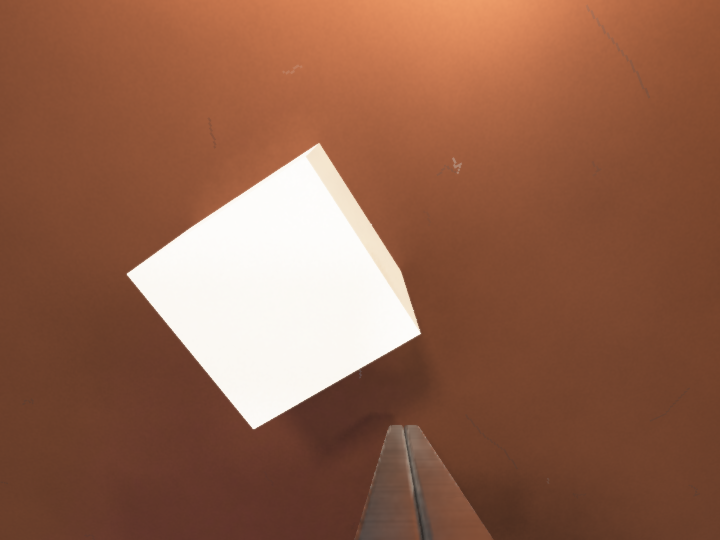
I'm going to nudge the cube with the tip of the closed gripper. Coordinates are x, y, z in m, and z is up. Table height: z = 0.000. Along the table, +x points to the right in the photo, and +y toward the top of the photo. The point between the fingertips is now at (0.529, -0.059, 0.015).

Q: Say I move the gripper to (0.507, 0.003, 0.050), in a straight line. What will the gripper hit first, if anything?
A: The cube
